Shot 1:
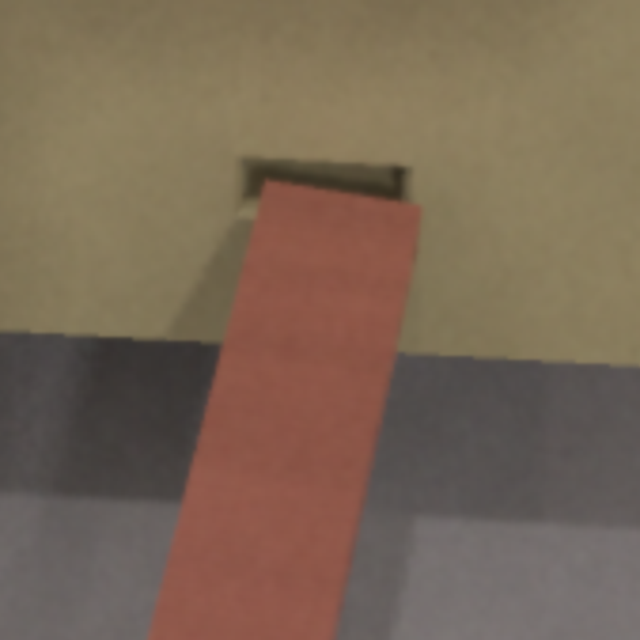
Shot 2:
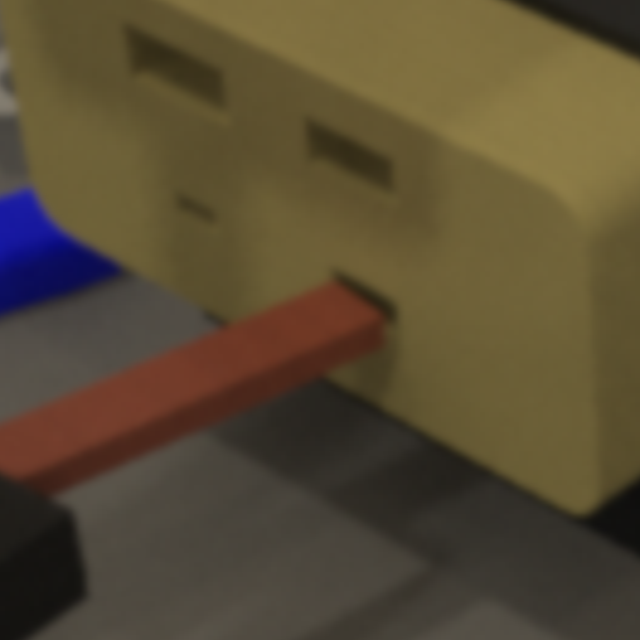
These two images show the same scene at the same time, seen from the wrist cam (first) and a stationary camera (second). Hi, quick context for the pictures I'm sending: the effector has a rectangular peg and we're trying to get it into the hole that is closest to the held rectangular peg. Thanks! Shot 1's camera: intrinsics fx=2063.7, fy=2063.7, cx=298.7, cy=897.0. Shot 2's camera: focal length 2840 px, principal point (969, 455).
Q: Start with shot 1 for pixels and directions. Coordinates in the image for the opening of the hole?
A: (322, 192)
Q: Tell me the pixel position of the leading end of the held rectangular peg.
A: (342, 215)
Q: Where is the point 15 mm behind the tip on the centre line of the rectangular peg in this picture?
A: (293, 426)
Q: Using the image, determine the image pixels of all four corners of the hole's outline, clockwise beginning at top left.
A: (241, 162), (404, 171), (399, 222), (241, 213)
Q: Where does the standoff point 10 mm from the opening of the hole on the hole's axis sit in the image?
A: (313, 335)
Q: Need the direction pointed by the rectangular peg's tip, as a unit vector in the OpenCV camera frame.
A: [0.18, -0.89, 0.42]
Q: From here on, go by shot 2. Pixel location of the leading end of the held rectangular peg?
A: (361, 312)
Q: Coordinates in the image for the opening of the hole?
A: (364, 302)
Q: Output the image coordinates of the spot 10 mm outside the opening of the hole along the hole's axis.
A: (294, 344)
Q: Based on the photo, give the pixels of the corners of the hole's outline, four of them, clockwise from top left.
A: (332, 270), (393, 302), (396, 333), (336, 301)
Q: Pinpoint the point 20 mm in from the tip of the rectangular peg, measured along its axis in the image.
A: (199, 383)
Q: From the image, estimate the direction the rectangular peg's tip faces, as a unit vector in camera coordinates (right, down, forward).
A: [0.70, -0.40, 0.60]
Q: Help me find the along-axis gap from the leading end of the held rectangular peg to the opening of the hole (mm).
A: 1.6 mm
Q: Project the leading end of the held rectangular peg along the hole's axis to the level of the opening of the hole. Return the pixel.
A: (372, 305)
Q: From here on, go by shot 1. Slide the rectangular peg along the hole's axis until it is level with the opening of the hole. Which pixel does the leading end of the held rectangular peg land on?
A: (344, 192)
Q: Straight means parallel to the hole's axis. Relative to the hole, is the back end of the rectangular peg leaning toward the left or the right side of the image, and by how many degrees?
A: Toward the left side, 8 degrees
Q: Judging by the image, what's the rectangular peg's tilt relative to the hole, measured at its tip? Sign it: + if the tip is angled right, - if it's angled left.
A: 8°
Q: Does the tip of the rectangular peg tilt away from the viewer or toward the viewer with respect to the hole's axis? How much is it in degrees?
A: away, 2°
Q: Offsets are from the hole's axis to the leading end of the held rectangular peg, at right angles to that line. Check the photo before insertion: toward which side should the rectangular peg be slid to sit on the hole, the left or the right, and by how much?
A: The left, 1.3 mm
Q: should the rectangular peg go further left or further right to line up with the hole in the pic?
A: further left
